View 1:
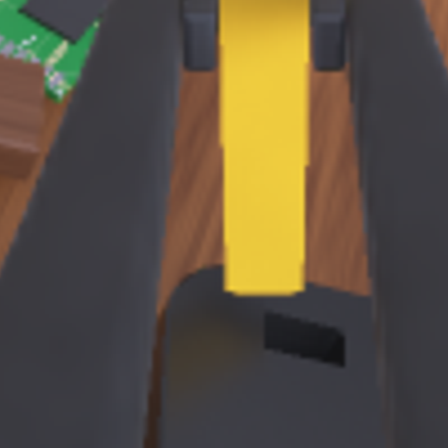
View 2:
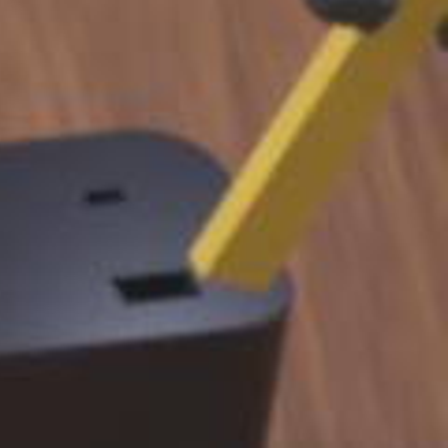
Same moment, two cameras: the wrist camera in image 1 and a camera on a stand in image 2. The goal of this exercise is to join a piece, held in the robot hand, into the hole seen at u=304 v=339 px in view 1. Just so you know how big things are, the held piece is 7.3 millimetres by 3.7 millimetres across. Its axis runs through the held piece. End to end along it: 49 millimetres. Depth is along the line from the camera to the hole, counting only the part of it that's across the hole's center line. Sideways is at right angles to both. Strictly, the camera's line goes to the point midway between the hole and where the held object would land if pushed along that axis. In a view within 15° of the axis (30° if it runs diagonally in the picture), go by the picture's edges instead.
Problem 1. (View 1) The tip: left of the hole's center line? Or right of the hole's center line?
Left

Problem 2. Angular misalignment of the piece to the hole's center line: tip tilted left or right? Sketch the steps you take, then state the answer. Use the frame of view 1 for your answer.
Tip at (264, 279)
30 mm back along its center line: (264, 39)
If it were straight, that would be at (392, 66)
The difference has a component of 121.9 px left
At about 11.83 px/mm, that's 121.9 / 11.83 = 10.3 mm
Its tail end leans asin(10.3 / 30) = 20° that way, so its tip points right
=> Right

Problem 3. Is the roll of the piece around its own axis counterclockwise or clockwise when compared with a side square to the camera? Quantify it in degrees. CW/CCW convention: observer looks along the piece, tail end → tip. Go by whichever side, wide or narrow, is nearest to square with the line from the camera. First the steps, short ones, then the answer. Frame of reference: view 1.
Across its tip, its midline runs from (226, 279) to (302, 279)
Square to the camera, that would run from (226, 279) to (302, 279)
So it's rolled about 0°
=> 0°
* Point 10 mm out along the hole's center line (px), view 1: (345, 277)
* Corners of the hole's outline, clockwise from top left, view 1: (265, 310), (343, 329), (344, 367), (264, 348)
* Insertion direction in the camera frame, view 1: [-0.36, 0.72, 0.59]
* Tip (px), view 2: (225, 275)
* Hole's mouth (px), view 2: (156, 287)
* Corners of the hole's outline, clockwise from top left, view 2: (108, 277), (188, 268), (205, 296), (124, 305)
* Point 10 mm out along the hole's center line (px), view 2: (169, 207)
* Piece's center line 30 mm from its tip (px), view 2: (376, 40)
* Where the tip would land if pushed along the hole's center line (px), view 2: (221, 301)
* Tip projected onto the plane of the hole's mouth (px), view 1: (252, 299)

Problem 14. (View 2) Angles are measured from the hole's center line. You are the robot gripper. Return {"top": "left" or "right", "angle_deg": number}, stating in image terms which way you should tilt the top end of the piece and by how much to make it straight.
{"top": "left", "angle_deg": 20}

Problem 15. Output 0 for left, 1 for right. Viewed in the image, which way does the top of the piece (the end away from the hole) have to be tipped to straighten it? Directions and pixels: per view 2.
0

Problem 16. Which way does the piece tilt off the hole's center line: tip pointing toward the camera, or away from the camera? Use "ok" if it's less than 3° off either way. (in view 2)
Toward

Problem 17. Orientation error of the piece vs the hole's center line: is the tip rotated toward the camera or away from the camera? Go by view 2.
Toward
